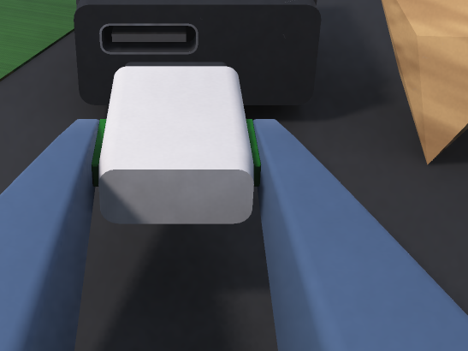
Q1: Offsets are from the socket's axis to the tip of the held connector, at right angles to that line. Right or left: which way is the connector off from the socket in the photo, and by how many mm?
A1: Right, 7 mm

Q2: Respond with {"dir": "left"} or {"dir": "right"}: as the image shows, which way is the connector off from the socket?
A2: {"dir": "right"}

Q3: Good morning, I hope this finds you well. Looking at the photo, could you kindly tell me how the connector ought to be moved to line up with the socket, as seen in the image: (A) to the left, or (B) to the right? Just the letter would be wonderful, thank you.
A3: A

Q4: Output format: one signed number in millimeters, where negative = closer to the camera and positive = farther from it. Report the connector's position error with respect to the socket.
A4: -1

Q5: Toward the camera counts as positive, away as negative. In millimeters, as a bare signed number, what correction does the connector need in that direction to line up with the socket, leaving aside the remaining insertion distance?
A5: -1

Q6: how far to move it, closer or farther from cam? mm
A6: farther, 1 mm
